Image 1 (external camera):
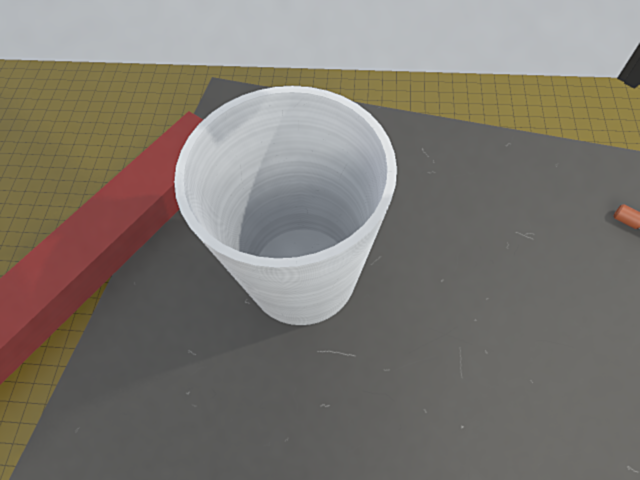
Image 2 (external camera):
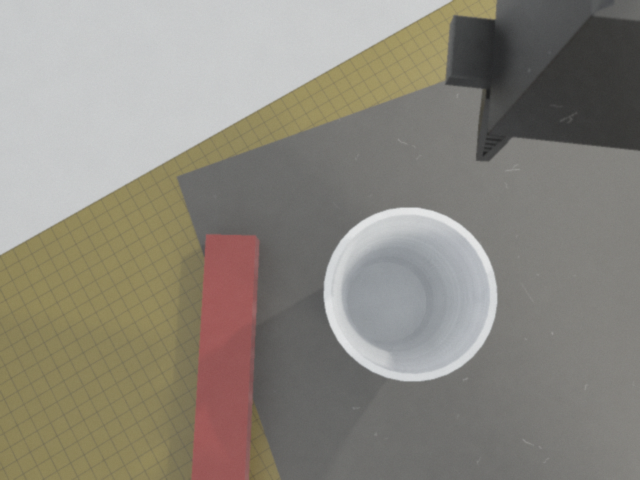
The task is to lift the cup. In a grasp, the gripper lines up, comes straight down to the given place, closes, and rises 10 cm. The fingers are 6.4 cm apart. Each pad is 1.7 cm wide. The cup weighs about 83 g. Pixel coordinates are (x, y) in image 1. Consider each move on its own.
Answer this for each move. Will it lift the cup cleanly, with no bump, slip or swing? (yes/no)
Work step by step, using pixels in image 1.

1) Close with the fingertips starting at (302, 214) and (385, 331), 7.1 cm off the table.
Way in: clear.
The fingers overlap it by 3.0 cm from their tips.
Width at the pads: 0.8 cm
Once gripped, the pads press on it about 10° from head-on.
Weight: about 83 g
Center of mass: (295, 233), 4.0 cm horizontally from the middle of where it's gripped
The pads can hold that.
Answer: yes

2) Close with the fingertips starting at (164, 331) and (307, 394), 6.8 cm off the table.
Way in: clear.
Between the pads: nothing. They close 1.9 cm to the side of it.
Answer: no

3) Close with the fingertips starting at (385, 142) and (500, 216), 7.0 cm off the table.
Way in: clear.
Between the pads: nothing. They close 0.6 cm to the side of it.
Answer: no

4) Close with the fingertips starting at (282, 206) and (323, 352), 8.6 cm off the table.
Way in: clear.
The fingers overlap it by 1.6 cm from their tips.
Width at the pads: 0.7 cm
Once gripped, the pads press on it about 10° from head-on.
Weight: about 83 g
Center of mass: (295, 233), 4.1 cm horizontally from the middle of where it's gripped
The pads can hold that.
Answer: yes

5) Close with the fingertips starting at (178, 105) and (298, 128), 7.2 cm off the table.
Way in: a finger hits the cup at (296, 87).
Answer: no

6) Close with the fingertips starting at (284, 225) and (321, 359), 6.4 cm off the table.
Way in: clear.
The fingers overlap it by 3.7 cm from their tips.
Width at the pads: 0.8 cm
Once gripped, the pads press on it about 15° from head-on.
Weight: about 83 g
Center of mass: (295, 233), 3.9 cm horizontally from the middle of where it's gripped
The pads can hold that.
Answer: yes

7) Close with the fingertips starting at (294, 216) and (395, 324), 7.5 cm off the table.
Way in: clear.
The fingers overlap it by 2.7 cm from their tips.
Width at the pads: 0.8 cm
Once gripped, the pads press on it about 10° from head-on.
Weight: about 83 g
Center of mass: (295, 233), 4.0 cm horizontally from the middle of where it's gripped
The pads can hold that.
Answer: yes
